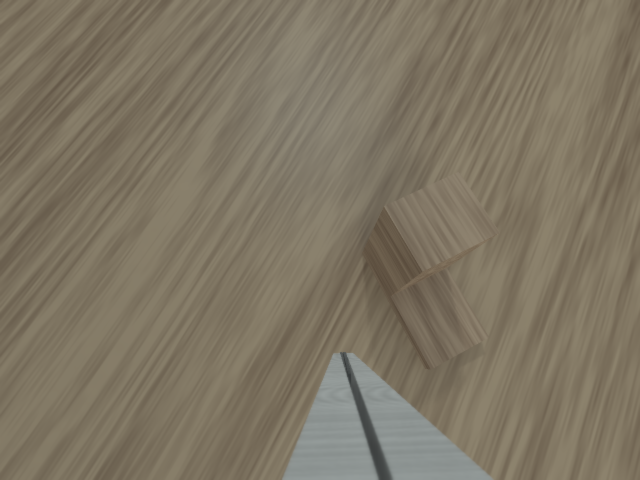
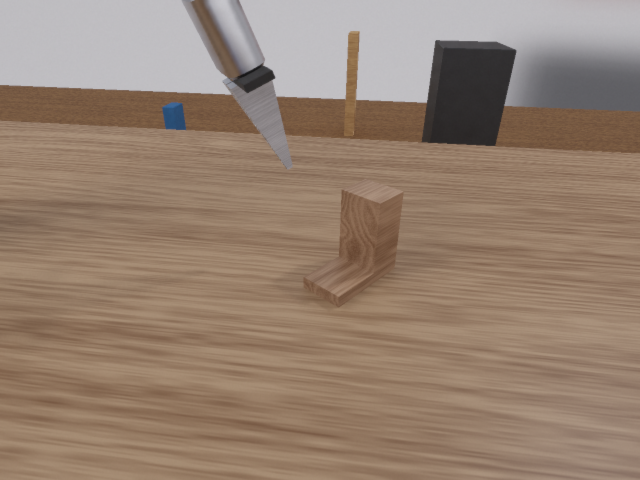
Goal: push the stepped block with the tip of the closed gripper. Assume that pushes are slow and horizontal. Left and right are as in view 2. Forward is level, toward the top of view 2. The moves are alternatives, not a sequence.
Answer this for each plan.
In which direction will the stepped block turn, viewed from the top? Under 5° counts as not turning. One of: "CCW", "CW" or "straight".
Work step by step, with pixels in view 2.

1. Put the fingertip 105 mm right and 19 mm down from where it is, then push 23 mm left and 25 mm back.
Center of mass: (364, 238)
Path: (411, 189) to (388, 201)
Looking along the push, its line passes 12 mm left of the center of mass.
Pushing on the left turns it clockwise.
Answer: CW

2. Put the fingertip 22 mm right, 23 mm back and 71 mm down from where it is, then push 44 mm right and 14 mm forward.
Center of mass: (364, 238)
Path: (314, 254) to (363, 246)
Looking along the push, its line passes 15 mm left of the center of mass.
Pushing on the left turns it clockwise.
Answer: CW
